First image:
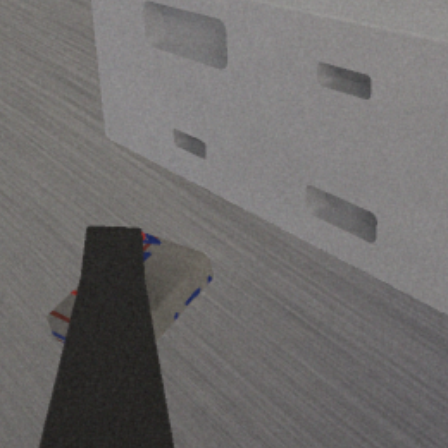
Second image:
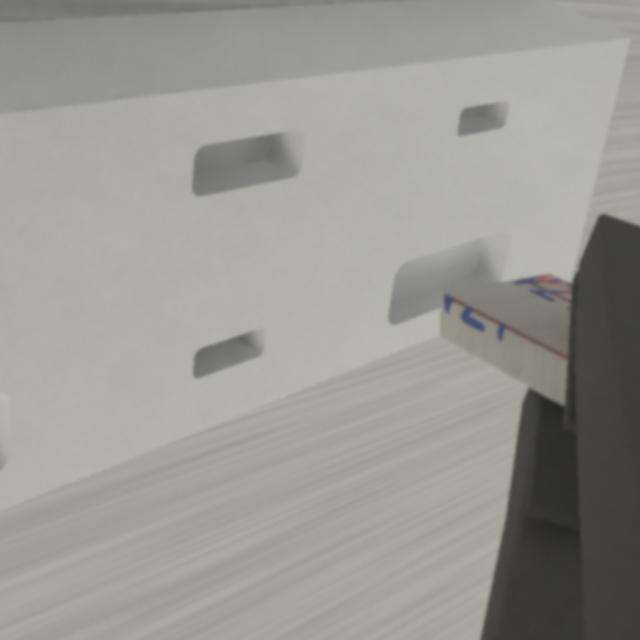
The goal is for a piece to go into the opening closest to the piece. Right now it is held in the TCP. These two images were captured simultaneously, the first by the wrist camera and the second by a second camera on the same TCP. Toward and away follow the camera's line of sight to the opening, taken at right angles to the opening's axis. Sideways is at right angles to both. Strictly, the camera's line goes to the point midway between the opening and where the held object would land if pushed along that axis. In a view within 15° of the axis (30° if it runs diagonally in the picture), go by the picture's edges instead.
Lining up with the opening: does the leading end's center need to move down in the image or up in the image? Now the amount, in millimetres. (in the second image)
Up, 1.0 mm

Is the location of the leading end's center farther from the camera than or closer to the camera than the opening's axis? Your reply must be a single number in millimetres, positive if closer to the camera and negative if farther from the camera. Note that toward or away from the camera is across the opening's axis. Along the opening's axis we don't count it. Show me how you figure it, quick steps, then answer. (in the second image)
The second image: leading end at (498, 305), opening at (250, 162)
The first image: leading end at (173, 253), opening at (339, 213)
Let g be the gap along the axis, d the offset away from the second image's camera, and s the offset downward in the second image
s ≈ 1.0 mm
In the second image it looks 34.4 mm out along the axis: 0.74 g + 0.67 d = 34.4
In the first image it looks -7.0 mm across the axis (down is positive): -0.95 d - 0.31 s = -7.0
Solving: g = 40.1 mm, d = 7.0 mm
Answer: -7.0

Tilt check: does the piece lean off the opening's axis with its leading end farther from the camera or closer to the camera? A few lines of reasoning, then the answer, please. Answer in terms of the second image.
If it were straight, the piece would be seen about 61° from end-on
It's seen about 43° from end-on
Its rear end leans 61 - 43 = 18° closer to the camera, so its leading end points farther from the camera
Answer: Farther

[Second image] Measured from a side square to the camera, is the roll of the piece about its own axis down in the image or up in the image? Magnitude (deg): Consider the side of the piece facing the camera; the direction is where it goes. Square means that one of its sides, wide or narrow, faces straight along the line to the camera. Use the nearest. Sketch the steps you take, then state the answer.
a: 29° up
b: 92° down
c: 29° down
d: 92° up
Across its leading end, its midline runs from (496, 329) to (499, 281)
Square to the camera, that would run from (486, 328) to (509, 282)
So it's rolled about 29° down in the image
Answer: c
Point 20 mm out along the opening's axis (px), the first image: (270, 247)
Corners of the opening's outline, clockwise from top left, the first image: (305, 183), (377, 214), (375, 245), (305, 211)
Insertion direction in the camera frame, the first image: [0.84, -0.30, 0.44]
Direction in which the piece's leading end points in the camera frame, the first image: [0.65, -0.53, 0.55]
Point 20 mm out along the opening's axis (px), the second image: (359, 220)
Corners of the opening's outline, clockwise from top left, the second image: (195, 146), (306, 127), (300, 176), (190, 199)
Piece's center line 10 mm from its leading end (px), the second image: (547, 330)
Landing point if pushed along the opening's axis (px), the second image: (278, 185)
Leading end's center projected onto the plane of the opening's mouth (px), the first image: (319, 185)

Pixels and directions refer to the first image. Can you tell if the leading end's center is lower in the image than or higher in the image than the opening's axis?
Higher

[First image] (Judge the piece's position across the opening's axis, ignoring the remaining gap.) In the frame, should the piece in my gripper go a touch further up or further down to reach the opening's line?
down
